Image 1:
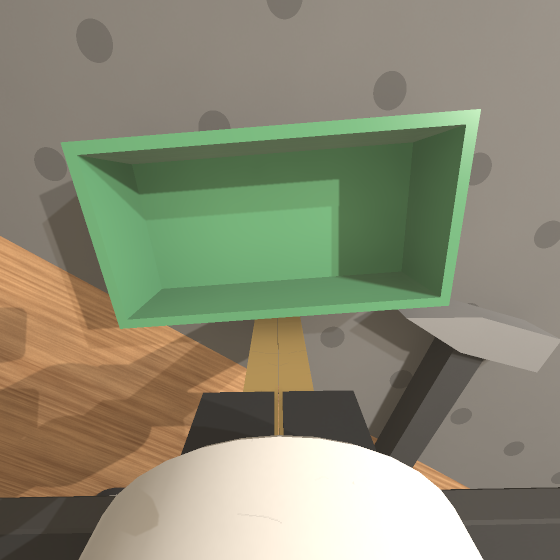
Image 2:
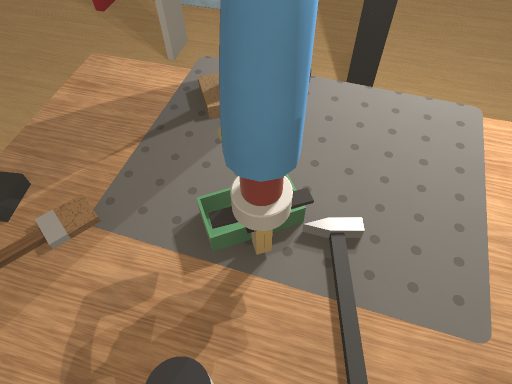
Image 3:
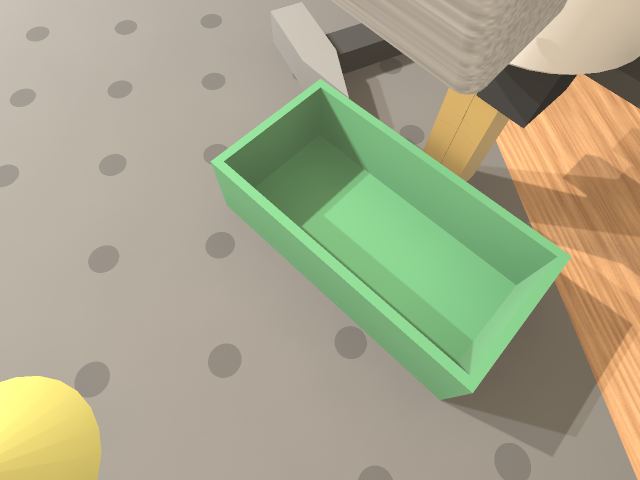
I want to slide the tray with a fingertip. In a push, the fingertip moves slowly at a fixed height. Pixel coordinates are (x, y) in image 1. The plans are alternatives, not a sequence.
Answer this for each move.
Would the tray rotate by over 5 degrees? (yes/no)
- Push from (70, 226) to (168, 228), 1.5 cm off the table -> no
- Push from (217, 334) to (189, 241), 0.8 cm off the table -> yes
